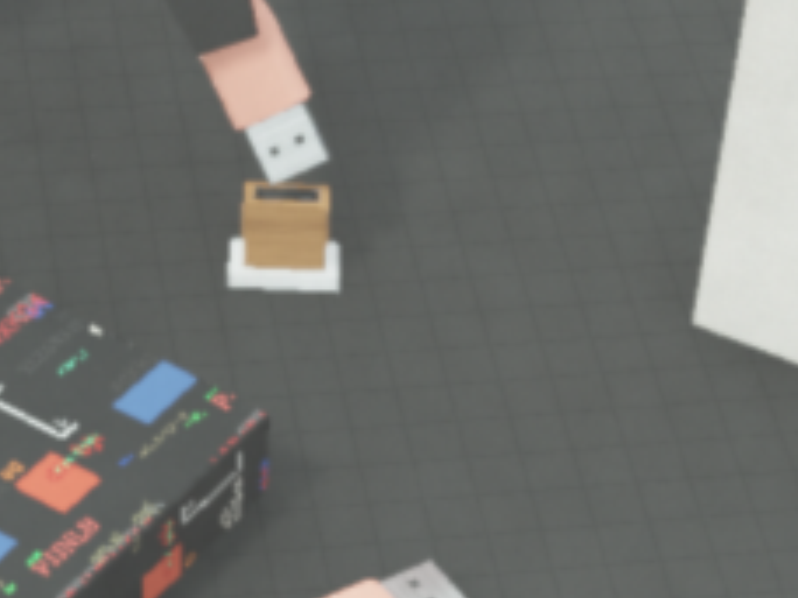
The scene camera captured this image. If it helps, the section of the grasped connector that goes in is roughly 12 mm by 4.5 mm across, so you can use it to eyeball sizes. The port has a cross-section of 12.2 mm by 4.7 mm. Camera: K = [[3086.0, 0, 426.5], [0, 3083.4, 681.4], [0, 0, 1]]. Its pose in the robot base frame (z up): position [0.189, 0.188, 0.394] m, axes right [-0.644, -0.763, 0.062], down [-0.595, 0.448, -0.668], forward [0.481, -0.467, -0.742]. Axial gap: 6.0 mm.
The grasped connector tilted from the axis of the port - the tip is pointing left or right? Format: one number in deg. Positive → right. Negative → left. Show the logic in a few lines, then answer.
Tip at (301, 170)
20 mm back along its center line: (255, 74)
If it were straight, that would be at (305, 75)
The difference has a component of 50.2 px left
At about 5.34 px/mm, that's 50.2 / 5.34 = 9.4 mm
Its rear end leans asin(9.4 / 20) = 28° that way, so its tip points right
Answer: 28

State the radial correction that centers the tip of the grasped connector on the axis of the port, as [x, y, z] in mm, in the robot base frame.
[2.6, 1.2, -0.2]

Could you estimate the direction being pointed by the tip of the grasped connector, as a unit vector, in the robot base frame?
[-0.65, -0.07, -0.76]

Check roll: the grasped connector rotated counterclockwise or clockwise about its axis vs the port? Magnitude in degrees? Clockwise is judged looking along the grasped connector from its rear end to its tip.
2 deg clockwise

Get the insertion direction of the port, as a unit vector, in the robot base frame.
[-0.13, 0.11, -0.98]

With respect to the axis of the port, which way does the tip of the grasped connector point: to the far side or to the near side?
Near side

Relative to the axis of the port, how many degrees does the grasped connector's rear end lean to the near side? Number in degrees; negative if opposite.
-21
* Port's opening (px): (286, 194)
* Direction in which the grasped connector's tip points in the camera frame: [0.42, 0.86, 0.28]
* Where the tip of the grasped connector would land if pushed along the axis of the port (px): (300, 198)
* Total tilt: 35 deg
